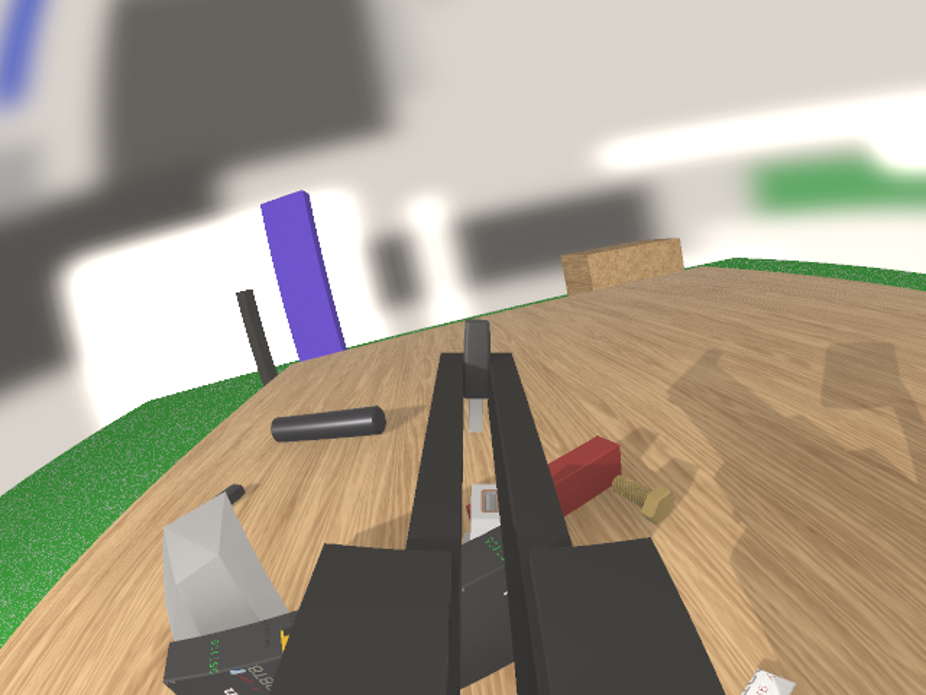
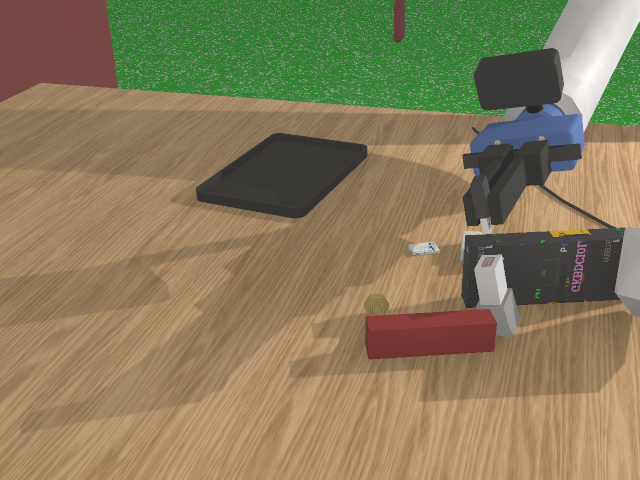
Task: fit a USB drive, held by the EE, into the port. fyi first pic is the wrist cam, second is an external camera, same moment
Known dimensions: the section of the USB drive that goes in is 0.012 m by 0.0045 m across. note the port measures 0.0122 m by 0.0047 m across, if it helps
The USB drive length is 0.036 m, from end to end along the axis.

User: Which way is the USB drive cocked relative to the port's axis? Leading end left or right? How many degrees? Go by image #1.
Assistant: 0.1° left
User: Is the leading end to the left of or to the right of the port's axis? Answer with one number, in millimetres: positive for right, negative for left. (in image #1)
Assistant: -6.1
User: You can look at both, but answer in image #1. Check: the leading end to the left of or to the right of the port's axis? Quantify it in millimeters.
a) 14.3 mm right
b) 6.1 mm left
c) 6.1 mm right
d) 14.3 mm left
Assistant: b
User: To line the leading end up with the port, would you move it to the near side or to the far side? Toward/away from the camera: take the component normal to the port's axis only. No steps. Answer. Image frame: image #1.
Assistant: Near side
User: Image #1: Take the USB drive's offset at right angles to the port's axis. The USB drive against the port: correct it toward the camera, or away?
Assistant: toward the camera
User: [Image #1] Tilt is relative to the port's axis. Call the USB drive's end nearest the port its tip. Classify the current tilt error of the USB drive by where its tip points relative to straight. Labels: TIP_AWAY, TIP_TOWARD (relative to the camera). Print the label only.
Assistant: TIP_TOWARD
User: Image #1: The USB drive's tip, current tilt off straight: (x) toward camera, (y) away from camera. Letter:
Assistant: x
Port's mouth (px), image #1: (490, 500)
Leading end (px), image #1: (475, 426)
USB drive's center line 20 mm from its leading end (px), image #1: (476, 369)
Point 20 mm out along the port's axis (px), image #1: (492, 453)
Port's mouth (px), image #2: (488, 261)
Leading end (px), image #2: (488, 229)
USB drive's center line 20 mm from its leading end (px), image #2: (482, 202)
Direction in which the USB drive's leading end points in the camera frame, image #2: [0.26, 0.86, 0.44]
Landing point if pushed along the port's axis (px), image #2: (494, 266)
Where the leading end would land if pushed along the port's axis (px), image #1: (474, 490)
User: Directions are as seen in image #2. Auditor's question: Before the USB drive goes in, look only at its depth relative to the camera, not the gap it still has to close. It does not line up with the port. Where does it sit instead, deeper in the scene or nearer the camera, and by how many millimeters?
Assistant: Nearer the camera, 8.1 mm
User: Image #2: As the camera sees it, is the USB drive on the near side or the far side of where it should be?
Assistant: the near side
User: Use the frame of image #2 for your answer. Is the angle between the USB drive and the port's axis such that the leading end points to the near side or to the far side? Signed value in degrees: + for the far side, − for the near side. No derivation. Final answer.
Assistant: +4.9
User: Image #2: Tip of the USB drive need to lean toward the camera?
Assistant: Yes
